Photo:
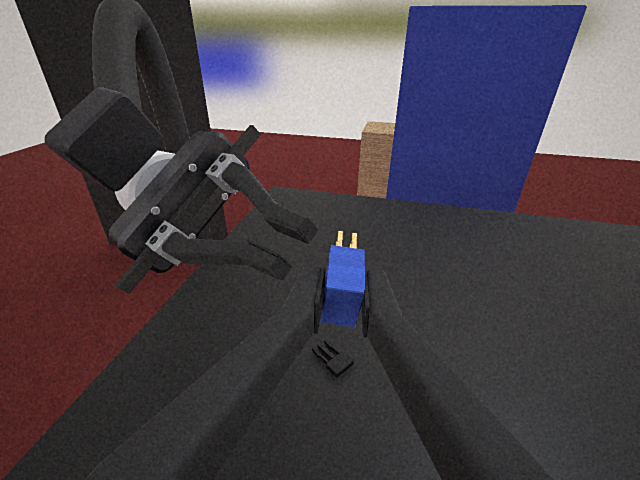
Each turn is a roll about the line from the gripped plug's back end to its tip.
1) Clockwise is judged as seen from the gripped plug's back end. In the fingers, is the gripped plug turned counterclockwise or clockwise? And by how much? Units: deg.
6.4° clockwise
